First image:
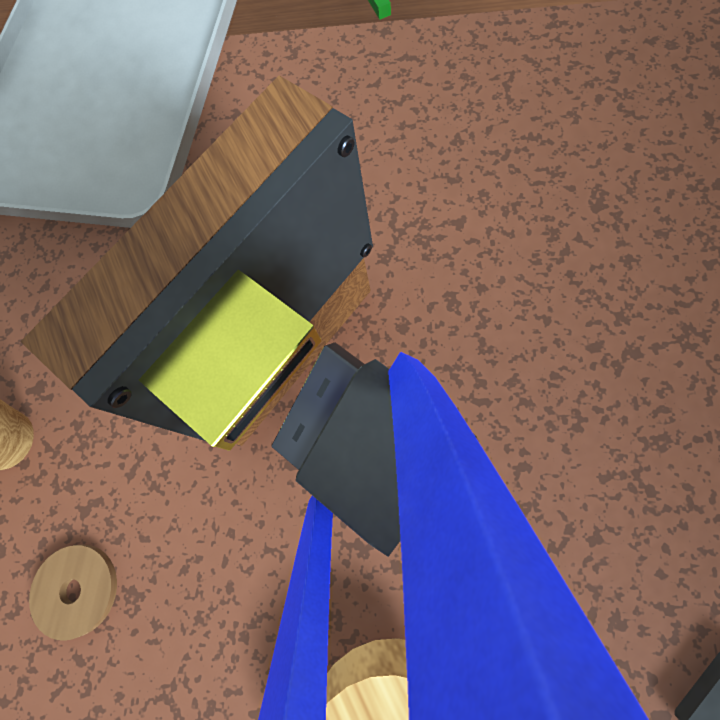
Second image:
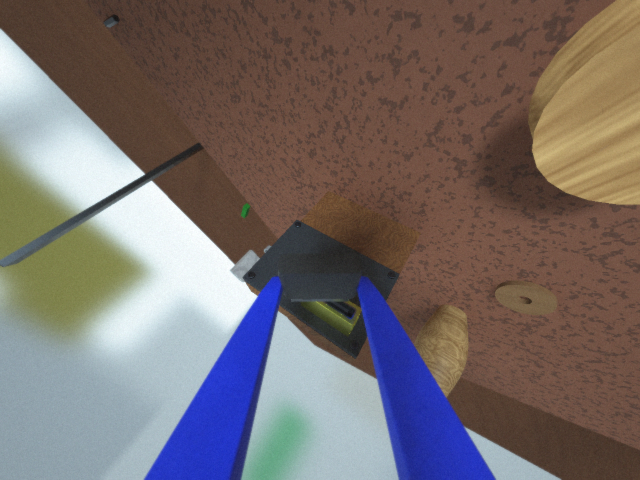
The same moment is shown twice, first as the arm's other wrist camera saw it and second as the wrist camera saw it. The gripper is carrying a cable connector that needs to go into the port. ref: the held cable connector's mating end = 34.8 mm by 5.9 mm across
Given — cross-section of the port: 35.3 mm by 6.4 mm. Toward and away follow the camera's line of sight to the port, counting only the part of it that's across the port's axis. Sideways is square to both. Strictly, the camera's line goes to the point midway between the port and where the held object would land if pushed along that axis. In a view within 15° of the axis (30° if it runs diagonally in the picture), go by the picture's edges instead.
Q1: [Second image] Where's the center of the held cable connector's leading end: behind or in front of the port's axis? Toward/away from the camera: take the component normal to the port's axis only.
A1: in front
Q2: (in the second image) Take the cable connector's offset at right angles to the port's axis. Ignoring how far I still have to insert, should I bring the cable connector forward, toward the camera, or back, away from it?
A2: I should bring it back.
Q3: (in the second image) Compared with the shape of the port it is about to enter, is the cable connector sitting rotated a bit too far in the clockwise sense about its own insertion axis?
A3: No
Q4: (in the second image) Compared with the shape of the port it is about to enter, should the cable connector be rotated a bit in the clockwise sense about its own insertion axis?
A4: Yes
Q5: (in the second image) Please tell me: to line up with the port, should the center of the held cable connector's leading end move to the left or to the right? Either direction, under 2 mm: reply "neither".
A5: right
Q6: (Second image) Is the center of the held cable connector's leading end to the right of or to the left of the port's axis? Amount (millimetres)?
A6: left, 6 mm
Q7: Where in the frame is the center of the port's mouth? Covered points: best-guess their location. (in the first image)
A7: (271, 390)
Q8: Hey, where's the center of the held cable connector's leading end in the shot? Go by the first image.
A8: (301, 395)
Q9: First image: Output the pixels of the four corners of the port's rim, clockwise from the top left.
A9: (309, 338), (313, 345), (233, 441), (225, 438)
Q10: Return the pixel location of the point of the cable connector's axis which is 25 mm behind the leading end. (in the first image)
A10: (375, 454)
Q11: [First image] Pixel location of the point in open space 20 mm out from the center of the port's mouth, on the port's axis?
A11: (325, 434)
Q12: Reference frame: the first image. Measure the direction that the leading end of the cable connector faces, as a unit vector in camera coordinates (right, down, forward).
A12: [-0.78, -0.57, 0.27]
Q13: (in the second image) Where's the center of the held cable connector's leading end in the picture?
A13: (320, 297)
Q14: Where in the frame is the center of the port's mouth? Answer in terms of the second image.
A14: (329, 299)
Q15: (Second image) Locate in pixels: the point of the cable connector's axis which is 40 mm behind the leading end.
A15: (319, 265)
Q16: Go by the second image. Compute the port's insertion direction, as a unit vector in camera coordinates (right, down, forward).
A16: [0.00, 0.58, 0.82]
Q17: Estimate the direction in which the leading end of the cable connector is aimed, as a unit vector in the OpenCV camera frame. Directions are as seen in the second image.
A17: [0.00, 0.58, 0.82]
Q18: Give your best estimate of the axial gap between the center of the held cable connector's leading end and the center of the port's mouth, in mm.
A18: 10 mm
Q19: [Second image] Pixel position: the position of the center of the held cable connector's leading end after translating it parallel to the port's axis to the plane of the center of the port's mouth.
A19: (320, 302)
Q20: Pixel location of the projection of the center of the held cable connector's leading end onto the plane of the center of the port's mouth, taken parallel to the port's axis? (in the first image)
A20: (275, 374)
